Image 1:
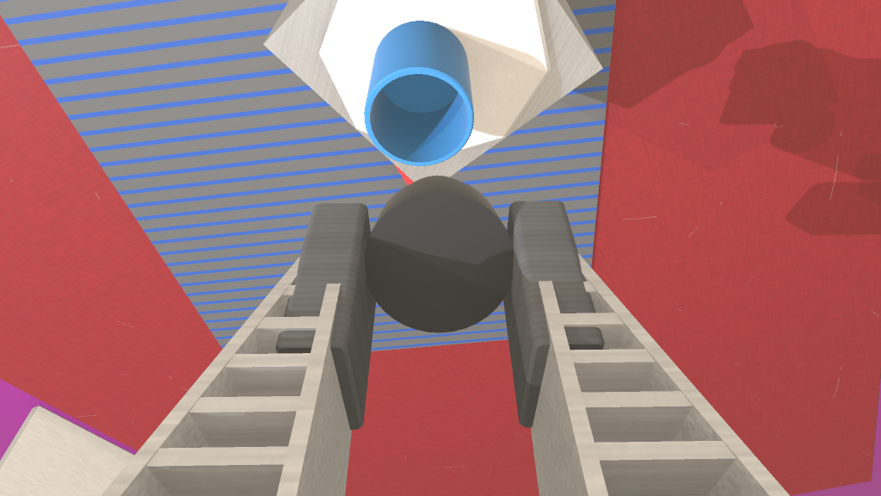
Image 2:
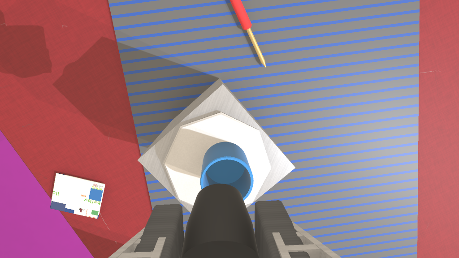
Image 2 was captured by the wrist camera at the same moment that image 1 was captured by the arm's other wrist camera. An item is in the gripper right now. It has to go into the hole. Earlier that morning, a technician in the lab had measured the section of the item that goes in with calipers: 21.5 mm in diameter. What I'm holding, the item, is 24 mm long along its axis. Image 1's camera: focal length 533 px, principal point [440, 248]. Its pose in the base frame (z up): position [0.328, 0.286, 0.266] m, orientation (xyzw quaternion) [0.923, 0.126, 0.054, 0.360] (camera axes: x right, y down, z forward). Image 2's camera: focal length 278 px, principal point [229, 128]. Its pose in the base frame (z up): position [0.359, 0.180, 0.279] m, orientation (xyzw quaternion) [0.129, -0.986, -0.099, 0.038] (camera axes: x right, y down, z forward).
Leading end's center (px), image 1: [437, 217]
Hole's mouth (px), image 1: [419, 120]
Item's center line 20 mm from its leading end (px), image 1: [439, 256]
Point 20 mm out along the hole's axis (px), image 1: [417, 171]
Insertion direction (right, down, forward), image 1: [-0.01, -0.68, 0.74]
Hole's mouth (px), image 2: [227, 182]
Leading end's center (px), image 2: [219, 200]
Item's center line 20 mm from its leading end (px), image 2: [220, 251]
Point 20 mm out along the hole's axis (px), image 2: [229, 202]
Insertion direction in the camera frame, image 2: [-0.05, -0.20, 0.98]
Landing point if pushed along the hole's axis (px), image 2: [218, 172]
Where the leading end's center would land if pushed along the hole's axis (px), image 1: [436, 140]
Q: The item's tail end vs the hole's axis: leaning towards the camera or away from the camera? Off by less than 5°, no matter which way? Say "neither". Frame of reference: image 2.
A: Away
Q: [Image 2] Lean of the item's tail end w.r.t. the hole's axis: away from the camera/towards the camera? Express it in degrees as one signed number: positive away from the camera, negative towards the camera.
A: 21.9
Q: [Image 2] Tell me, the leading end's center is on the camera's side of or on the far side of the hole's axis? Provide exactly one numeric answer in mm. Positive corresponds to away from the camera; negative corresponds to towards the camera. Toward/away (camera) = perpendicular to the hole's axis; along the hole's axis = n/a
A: -5.2
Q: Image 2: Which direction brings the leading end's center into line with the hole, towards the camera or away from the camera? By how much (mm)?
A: Away, 5.2 mm
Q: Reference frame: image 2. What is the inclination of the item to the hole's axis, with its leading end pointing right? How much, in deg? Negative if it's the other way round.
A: 1.6
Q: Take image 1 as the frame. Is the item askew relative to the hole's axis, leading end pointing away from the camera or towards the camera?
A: Away
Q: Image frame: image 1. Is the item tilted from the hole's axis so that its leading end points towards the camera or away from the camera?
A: Away
